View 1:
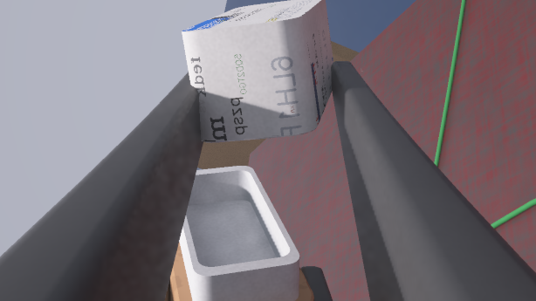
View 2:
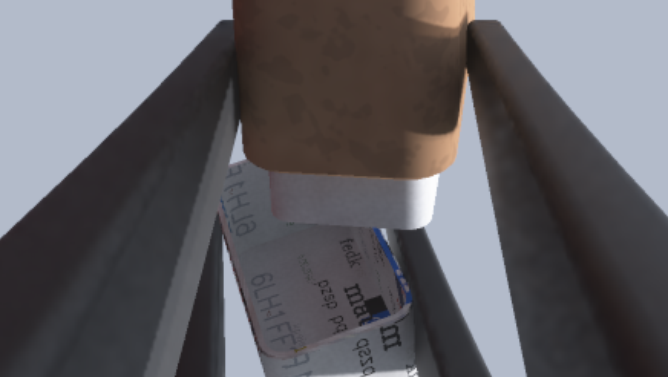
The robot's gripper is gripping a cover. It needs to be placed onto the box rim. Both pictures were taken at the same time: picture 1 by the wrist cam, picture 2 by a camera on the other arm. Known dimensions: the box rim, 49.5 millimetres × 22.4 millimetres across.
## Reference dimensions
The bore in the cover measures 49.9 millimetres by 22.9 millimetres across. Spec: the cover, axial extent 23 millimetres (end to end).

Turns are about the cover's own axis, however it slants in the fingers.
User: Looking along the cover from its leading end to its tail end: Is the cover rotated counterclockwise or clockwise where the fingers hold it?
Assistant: Counterclockwise

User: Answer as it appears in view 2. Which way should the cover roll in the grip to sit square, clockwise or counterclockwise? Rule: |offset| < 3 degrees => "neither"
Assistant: Clockwise
